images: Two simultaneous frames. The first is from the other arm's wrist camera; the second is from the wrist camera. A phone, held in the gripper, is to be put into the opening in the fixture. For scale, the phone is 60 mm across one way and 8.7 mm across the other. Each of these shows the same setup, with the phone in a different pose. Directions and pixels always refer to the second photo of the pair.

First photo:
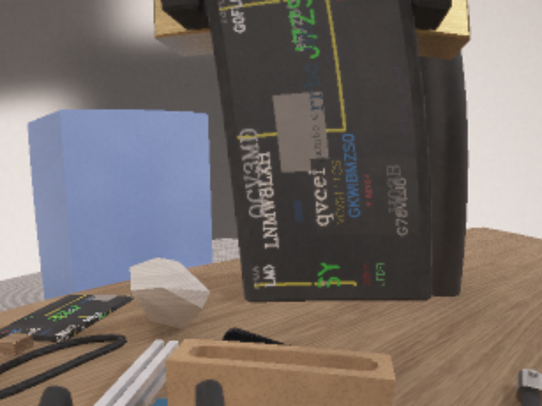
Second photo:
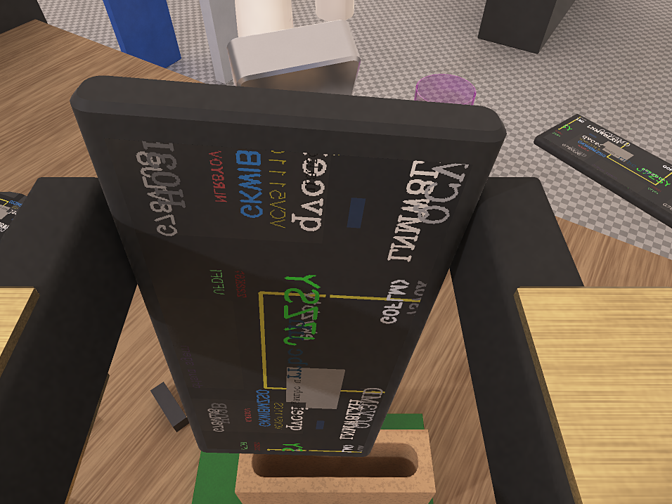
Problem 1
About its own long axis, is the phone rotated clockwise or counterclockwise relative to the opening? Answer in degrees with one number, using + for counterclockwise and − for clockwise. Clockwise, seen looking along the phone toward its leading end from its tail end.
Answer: 0
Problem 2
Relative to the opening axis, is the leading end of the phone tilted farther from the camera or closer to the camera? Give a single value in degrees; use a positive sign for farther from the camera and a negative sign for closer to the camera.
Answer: -1

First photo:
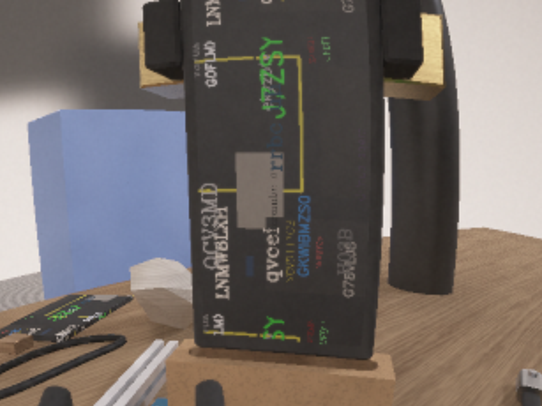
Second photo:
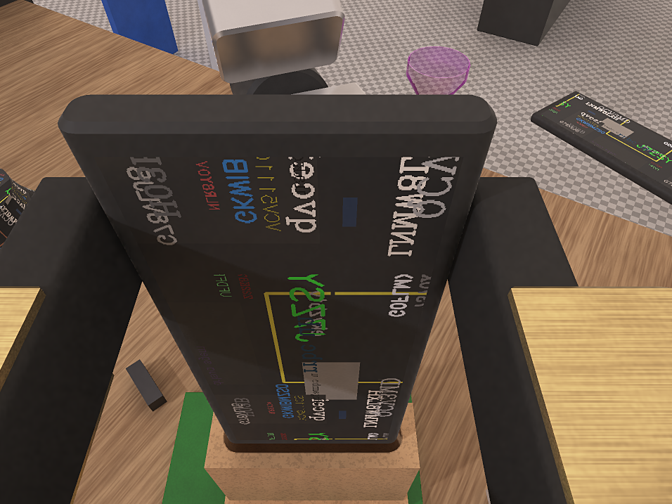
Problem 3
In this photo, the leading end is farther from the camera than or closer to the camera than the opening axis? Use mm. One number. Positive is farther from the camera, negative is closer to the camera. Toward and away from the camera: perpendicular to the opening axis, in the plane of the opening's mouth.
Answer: 0
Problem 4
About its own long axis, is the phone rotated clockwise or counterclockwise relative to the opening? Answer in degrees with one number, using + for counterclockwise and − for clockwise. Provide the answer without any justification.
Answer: 0
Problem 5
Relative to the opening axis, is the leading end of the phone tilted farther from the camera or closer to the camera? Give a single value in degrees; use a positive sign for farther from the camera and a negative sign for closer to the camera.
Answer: 0

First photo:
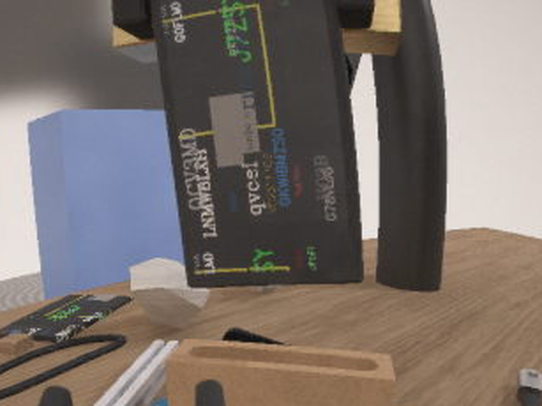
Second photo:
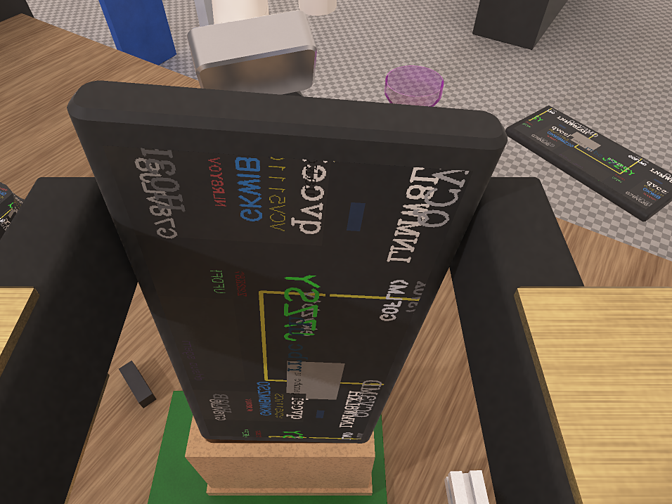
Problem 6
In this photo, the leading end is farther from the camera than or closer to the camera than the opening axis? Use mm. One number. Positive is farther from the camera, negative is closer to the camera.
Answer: -10
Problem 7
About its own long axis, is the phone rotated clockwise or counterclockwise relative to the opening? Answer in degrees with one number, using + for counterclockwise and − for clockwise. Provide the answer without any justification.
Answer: 0
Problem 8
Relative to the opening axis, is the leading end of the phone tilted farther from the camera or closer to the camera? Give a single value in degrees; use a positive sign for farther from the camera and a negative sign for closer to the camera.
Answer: 2

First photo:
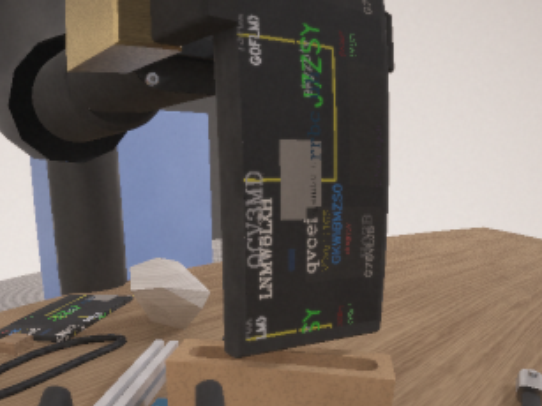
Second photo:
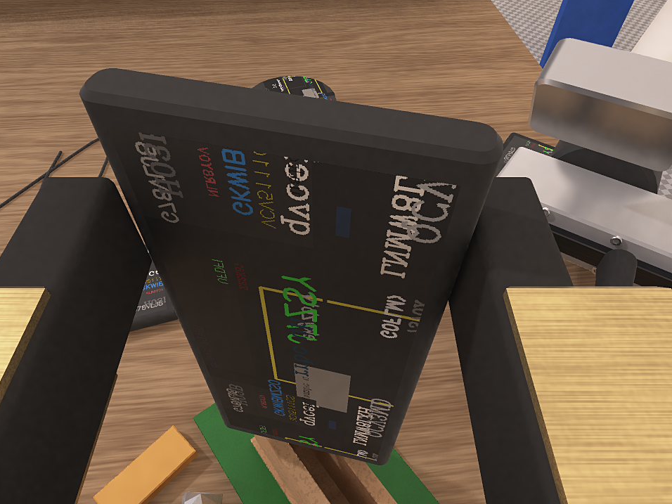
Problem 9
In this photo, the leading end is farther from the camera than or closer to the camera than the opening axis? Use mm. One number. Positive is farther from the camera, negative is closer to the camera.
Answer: 7
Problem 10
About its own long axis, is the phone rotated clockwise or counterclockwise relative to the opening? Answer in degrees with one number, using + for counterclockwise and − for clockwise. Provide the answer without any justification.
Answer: 39
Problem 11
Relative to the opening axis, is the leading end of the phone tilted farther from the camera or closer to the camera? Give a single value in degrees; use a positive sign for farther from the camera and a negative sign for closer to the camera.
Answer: 0

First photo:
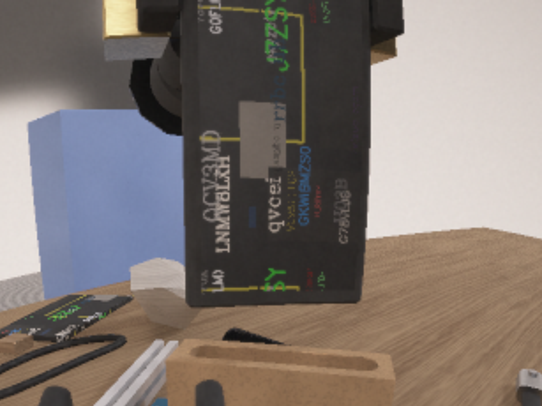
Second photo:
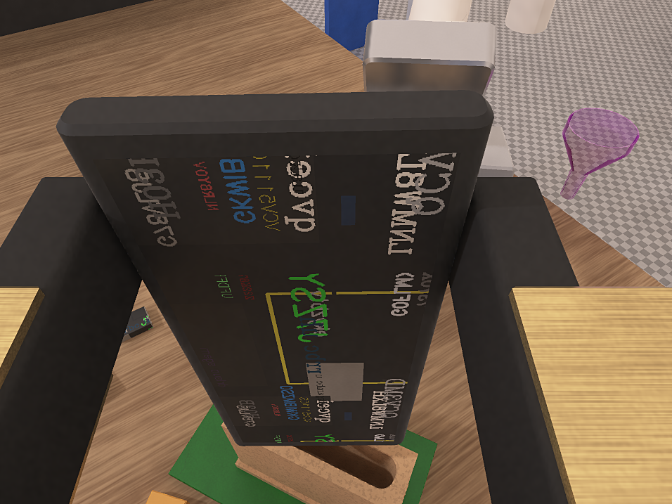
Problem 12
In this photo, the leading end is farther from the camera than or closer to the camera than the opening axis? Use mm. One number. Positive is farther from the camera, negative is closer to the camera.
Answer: -4
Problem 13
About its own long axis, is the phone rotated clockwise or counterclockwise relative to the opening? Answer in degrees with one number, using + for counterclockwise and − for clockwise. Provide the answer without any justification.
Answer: 25
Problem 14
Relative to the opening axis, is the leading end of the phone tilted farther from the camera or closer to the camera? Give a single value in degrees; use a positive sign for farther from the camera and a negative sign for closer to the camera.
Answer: -1
